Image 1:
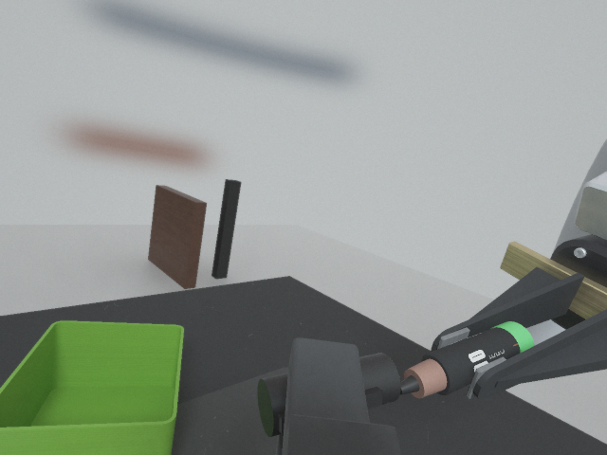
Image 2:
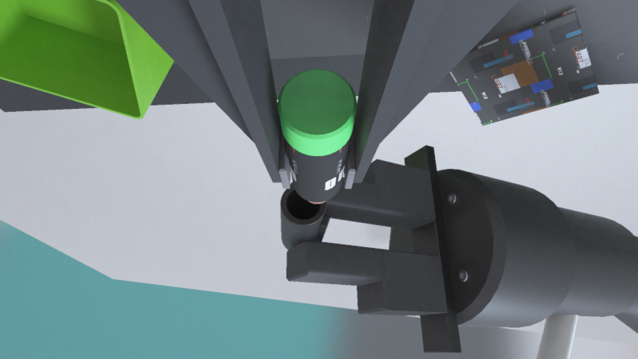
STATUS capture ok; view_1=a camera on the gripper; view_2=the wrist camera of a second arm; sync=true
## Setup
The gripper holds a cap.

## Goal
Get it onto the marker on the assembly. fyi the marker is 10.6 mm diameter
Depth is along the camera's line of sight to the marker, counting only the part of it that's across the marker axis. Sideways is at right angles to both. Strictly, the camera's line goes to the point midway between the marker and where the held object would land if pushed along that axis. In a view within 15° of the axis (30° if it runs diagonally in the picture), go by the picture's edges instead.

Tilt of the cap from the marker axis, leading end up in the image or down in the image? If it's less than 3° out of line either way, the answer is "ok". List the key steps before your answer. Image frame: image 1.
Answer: Leading end at (386, 376)
30 mm back along its center line: (304, 397)
If it were straight, that would be at (306, 408)
The difference has a component of 11.3 px up in the image
At about 3.68 px/mm, that's 11.3 / 3.68 = 3.1 mm
Its back end leans asin(3.1 / 30) = 6° that way, so its leading end points down in the image
Answer: down
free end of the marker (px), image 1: (398, 389)
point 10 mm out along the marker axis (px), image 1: (374, 400)
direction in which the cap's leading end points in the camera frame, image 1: [0.92, -0.04, 0.40]
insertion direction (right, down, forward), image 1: [0.89, -0.14, 0.43]
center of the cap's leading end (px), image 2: (303, 203)
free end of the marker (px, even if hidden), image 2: (317, 194)
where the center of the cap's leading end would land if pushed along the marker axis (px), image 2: (303, 201)
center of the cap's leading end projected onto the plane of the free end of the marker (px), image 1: (391, 374)

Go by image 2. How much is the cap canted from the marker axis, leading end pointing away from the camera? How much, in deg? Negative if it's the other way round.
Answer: 4

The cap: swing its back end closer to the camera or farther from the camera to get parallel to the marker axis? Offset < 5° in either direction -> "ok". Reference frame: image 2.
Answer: ok

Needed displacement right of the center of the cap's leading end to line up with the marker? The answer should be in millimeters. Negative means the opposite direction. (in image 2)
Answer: 4.7
